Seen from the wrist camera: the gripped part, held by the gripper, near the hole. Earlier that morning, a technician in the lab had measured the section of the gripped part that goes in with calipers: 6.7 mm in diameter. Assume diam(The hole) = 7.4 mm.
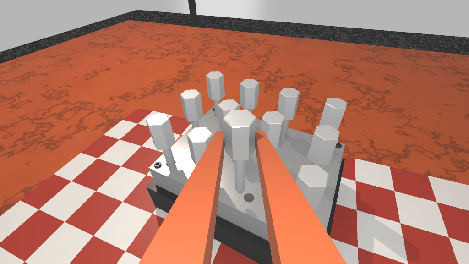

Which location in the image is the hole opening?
(248, 197)

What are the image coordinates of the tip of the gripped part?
(240, 191)

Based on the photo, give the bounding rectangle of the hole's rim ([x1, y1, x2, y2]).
[243, 193, 253, 201]

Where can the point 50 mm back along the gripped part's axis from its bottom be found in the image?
(239, 137)

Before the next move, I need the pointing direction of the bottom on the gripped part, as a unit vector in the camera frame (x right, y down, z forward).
[0.02, 0.76, 0.65]

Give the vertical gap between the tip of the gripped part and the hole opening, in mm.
12 mm

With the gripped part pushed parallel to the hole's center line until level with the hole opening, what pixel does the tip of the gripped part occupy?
(240, 200)

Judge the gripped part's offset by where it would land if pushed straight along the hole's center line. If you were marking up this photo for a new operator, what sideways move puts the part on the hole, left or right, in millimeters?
Right, 6 mm

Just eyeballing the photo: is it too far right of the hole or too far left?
It's too far left.

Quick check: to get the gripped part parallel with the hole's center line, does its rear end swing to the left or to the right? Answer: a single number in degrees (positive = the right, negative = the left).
0

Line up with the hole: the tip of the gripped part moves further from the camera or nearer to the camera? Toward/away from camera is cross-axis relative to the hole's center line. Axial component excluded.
further

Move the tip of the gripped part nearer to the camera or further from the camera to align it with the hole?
further

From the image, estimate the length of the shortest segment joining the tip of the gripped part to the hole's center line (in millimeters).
7 mm
